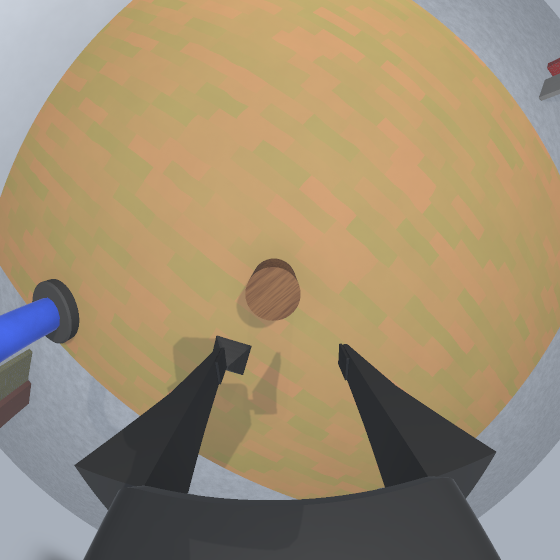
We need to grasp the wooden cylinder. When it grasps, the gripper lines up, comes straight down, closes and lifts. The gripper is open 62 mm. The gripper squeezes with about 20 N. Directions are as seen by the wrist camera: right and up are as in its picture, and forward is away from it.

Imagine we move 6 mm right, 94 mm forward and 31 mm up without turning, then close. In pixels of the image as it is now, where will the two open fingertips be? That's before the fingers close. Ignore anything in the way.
(253, 293) and (322, 291)

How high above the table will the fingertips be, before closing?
39 mm

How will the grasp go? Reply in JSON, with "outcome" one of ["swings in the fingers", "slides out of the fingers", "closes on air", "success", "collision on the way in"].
{"outcome": "collision on the way in"}

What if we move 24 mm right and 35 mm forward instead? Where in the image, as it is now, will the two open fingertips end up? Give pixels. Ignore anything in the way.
(271, 343) and (361, 338)

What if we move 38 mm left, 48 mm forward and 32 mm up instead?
(188, 293) and (272, 291)

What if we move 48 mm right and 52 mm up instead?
(314, 262) and (417, 260)

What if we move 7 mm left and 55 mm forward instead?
(231, 336) and (313, 334)

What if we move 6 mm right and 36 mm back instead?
(222, 382) and (370, 376)

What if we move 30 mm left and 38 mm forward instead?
(196, 339) and (283, 339)

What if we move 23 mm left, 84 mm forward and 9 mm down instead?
(220, 338) and (290, 337)

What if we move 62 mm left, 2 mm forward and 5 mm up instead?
(130, 341) and (225, 344)
